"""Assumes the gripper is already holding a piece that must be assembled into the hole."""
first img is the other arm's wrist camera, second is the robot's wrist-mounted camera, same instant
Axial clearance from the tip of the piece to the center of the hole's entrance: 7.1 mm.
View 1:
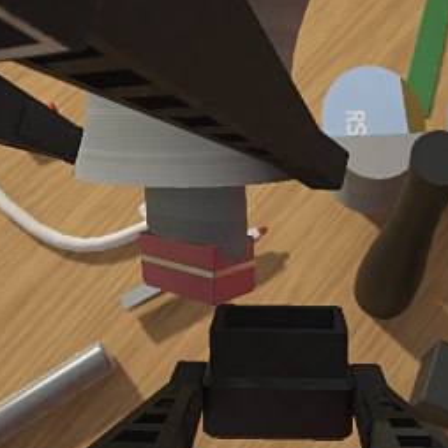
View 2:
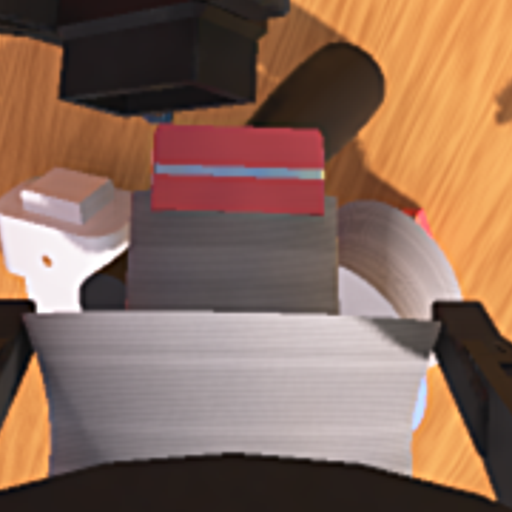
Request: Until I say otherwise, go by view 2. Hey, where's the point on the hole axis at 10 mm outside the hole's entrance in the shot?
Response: (151, 163)

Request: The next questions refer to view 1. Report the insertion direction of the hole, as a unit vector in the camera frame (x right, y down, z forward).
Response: [-0.01, 0.99, 0.15]

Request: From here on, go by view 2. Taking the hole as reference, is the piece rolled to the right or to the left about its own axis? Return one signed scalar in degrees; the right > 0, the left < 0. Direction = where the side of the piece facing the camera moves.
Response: 41

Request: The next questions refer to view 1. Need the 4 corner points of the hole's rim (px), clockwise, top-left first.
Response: (225, 307), (332, 309), (337, 329), (220, 327)

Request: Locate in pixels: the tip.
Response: (197, 287)

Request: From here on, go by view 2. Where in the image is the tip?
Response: (235, 135)

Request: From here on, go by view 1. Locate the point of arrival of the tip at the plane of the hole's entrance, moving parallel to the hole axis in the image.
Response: (198, 319)

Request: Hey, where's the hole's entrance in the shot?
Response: (279, 317)

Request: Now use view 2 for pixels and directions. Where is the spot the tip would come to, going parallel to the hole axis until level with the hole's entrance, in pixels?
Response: (237, 87)

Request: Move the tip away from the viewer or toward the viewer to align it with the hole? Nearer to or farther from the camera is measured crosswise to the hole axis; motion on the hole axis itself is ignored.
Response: Away

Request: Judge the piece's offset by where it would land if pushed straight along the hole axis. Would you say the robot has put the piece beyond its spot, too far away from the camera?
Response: No

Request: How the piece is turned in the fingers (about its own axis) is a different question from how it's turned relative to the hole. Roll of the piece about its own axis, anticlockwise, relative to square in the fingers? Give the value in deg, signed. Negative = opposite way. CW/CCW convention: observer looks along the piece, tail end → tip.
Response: -5

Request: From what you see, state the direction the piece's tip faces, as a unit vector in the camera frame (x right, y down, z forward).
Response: [0.02, -0.94, 0.35]

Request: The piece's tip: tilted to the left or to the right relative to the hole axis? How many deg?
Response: Left, 1°

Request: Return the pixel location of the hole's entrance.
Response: (155, 100)

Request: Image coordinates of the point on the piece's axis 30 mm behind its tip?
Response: (232, 355)

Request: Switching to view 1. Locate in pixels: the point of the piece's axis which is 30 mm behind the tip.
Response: (190, 148)
